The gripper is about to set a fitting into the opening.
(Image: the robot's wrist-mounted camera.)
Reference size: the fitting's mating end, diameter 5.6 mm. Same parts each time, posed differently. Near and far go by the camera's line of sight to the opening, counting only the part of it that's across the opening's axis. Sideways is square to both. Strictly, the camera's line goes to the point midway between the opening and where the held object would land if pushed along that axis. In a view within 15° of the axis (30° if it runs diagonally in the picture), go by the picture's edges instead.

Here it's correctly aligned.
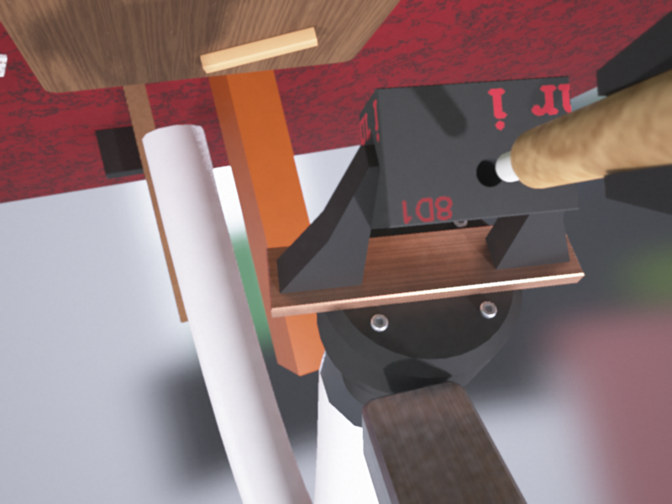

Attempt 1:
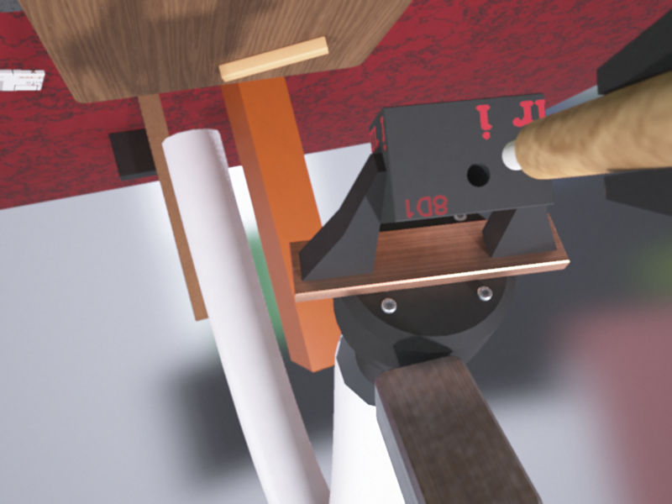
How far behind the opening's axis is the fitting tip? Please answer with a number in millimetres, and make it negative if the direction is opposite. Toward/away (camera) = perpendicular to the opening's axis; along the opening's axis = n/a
-3.7

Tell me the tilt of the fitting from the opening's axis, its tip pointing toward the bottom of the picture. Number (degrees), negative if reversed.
-3
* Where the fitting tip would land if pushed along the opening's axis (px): [463, 173]
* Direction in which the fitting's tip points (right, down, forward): [-0.07, -0.09, 0.99]

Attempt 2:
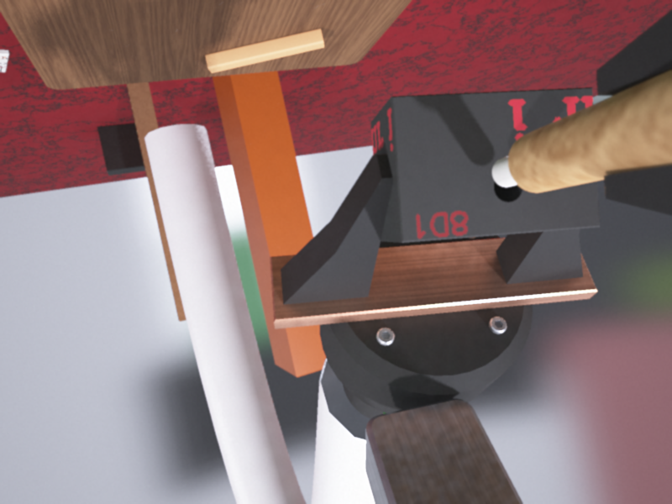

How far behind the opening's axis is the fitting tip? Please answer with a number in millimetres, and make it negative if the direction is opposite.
-1.8

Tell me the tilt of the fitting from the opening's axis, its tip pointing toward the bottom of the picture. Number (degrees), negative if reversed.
1
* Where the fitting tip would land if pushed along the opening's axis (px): [496, 174]
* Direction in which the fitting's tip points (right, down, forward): [-0.14, 0.00, 0.99]

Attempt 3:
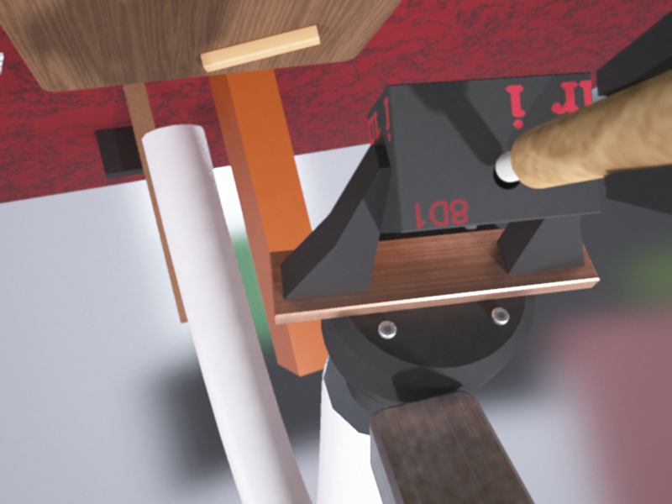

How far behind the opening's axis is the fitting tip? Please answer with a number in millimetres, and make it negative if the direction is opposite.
-0.8

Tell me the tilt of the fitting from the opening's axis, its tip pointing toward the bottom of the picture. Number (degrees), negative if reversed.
0
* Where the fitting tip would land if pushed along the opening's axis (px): [502, 169]
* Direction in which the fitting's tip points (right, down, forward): [-0.12, -0.03, 0.99]

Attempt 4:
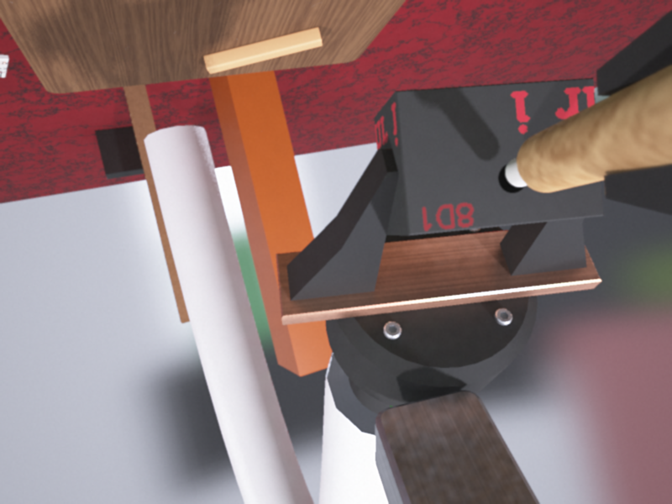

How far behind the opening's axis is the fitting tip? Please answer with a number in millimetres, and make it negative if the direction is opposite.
-0.9

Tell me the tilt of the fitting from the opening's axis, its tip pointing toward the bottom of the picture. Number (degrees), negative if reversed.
2
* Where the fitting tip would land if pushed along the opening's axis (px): [507, 175]
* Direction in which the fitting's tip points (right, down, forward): [-0.05, -0.01, 1.00]

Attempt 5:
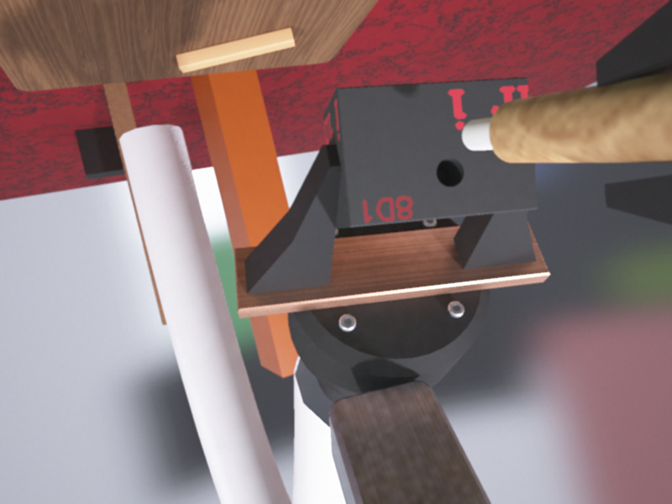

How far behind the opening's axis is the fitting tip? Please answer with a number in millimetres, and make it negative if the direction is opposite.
2.3

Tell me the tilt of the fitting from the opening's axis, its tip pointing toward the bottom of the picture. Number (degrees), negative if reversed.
-12
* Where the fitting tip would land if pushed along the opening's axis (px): [451, 146]
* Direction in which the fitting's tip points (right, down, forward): [-0.35, -0.16, 0.92]

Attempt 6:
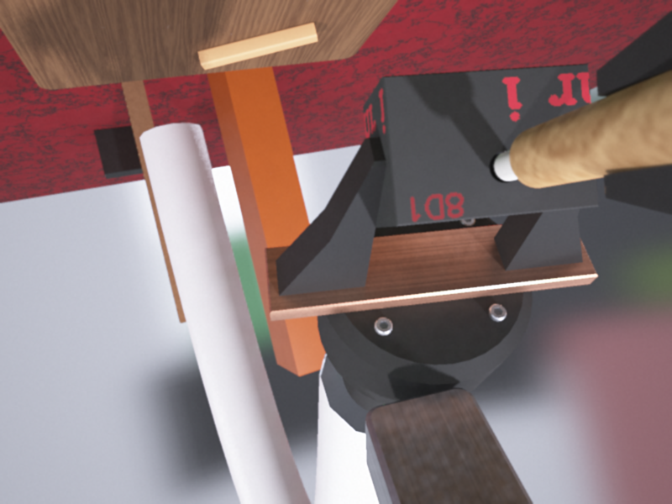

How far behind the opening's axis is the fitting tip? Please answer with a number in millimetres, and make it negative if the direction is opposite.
-0.2

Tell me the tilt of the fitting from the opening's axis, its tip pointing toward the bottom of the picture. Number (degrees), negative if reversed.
0
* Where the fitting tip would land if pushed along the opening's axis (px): [503, 167]
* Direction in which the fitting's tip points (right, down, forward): [-0.13, -0.03, 0.99]

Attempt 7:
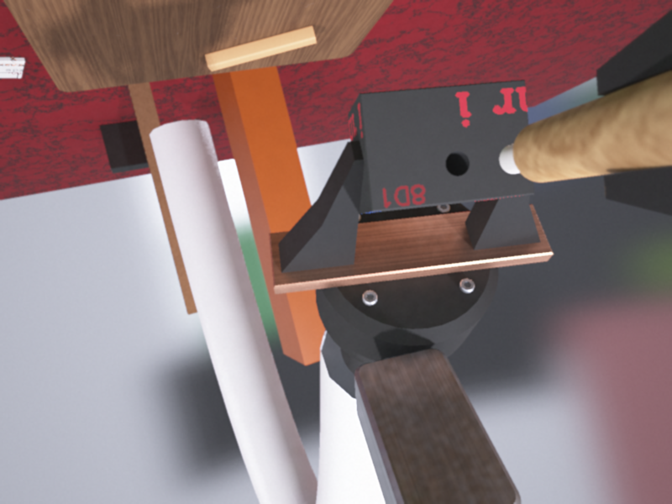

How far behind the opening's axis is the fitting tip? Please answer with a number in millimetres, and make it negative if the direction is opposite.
0.4

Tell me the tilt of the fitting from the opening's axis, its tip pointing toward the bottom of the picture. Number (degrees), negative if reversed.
-1
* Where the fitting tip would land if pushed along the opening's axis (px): [462, 174]
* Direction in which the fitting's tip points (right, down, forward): [-0.09, -0.07, 0.99]
